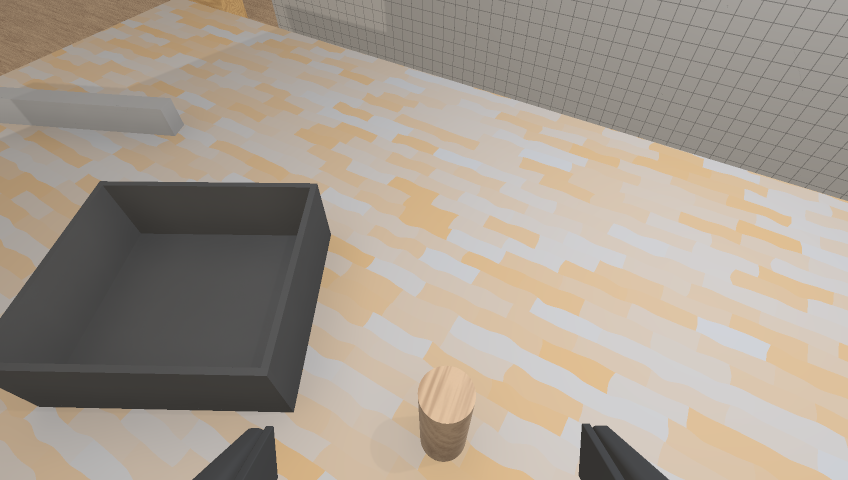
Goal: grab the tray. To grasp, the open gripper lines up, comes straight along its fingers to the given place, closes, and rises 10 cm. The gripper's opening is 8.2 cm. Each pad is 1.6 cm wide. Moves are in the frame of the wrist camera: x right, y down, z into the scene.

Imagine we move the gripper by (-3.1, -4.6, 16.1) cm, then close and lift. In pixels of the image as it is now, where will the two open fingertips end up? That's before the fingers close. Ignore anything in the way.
(314, 257) and (441, 256)

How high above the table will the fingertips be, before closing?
3.2 cm

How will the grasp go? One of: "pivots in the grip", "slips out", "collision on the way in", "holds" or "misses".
collision on the way in
